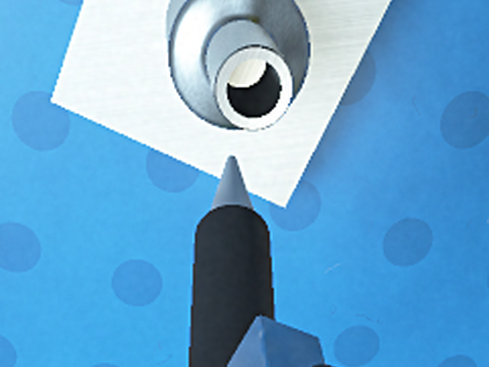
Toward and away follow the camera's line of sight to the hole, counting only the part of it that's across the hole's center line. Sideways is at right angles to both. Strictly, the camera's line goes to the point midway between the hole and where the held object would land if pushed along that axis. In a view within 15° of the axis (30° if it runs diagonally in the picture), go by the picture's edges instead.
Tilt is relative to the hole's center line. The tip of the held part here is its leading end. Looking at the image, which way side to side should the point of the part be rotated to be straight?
Left

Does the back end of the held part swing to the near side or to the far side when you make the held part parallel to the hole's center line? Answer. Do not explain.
near side

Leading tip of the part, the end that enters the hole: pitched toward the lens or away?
Toward the lens

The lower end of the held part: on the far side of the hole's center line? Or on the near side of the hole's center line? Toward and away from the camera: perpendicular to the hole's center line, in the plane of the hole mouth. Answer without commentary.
far side

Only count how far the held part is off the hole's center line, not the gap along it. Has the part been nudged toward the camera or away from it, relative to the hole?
Away from it

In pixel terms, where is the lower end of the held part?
(231, 160)

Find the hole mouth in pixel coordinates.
(254, 89)

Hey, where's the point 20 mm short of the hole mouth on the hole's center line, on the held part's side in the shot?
(265, 114)

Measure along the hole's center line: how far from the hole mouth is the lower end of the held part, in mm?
Can't tell exactly from nearly end-on: roughly 4 to 24 mm. A look from the side would settle it.

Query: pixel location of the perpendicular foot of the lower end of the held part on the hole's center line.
(259, 102)

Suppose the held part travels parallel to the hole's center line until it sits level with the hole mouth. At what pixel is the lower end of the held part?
(227, 145)
